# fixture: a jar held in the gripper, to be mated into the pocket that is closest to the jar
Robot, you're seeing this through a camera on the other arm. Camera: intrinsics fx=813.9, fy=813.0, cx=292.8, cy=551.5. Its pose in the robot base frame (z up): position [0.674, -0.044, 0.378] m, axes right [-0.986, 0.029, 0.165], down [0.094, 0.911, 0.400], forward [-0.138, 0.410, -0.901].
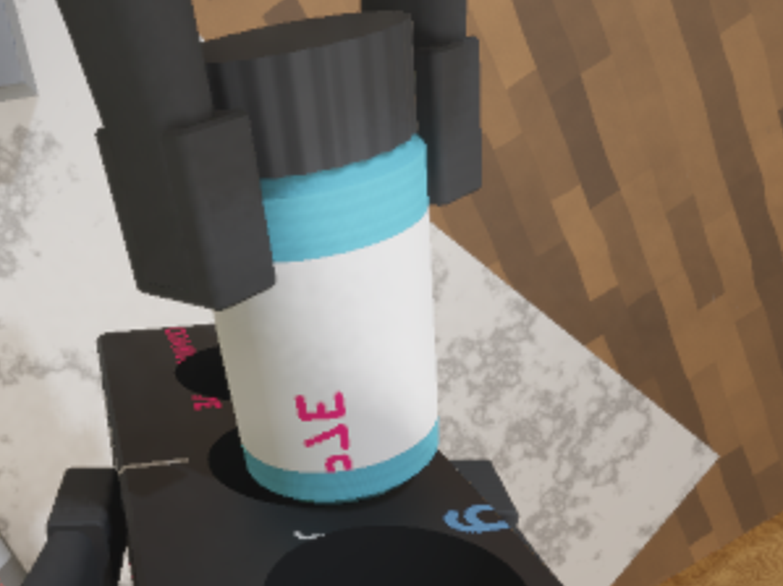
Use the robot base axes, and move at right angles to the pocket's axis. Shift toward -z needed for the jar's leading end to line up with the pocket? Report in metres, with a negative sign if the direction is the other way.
0.0054
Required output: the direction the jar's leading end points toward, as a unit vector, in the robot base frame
[-0.16, 0.96, -0.22]
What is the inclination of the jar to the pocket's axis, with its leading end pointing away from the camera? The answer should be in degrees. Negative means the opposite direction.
5.3
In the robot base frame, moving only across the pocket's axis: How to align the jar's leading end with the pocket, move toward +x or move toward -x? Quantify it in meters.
+x, 0.0042 m
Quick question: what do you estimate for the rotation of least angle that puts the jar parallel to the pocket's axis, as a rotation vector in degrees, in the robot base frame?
[3, -2, -9]
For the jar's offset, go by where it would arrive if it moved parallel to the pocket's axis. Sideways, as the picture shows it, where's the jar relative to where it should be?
Too far right
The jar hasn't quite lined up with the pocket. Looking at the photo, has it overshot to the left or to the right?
It has overshot to the right.
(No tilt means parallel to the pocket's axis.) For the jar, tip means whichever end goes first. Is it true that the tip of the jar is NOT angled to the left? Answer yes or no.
yes
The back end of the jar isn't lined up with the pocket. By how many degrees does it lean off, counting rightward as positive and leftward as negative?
-8.3°
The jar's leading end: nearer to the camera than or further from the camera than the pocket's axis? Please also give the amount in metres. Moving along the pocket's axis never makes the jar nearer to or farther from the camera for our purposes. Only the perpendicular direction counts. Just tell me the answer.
Nearer, 0.0045 m
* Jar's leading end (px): (342, 454)
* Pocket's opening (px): (310, 455)
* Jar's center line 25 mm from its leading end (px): (322, 307)
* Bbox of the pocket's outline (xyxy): [207, 413, 413, 506]
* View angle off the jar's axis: 58.2°
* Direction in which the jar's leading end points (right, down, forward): [0.15, 0.77, 0.62]
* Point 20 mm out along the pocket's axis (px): (311, 339)
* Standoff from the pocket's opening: 0.0025 m
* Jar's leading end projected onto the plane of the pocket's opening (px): (341, 468)
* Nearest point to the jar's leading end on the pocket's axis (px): (310, 442)
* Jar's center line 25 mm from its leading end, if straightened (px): (347, 300)
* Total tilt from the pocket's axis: 9.9°
